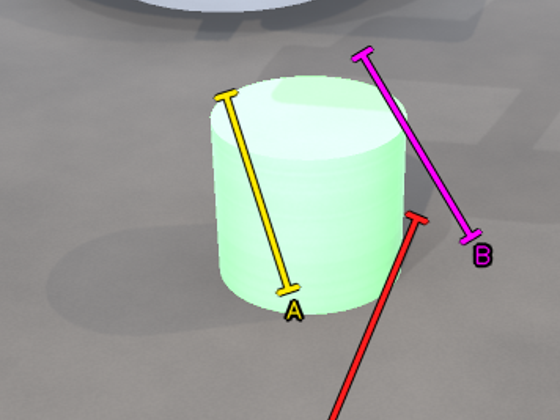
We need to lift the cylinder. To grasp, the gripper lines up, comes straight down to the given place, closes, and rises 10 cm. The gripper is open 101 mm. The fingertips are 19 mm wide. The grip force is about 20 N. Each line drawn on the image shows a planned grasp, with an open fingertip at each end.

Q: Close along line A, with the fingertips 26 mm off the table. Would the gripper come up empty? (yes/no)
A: no
